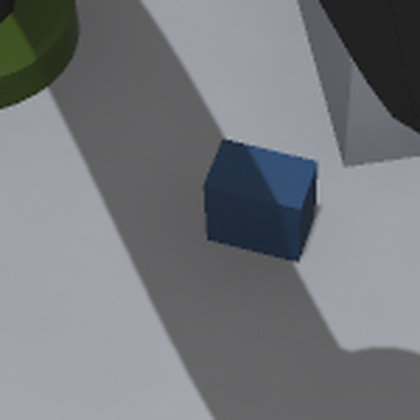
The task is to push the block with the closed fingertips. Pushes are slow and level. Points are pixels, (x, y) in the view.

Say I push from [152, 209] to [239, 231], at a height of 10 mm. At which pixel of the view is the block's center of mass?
[261, 201]

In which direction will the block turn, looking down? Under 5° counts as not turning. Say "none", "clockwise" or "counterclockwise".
counterclockwise
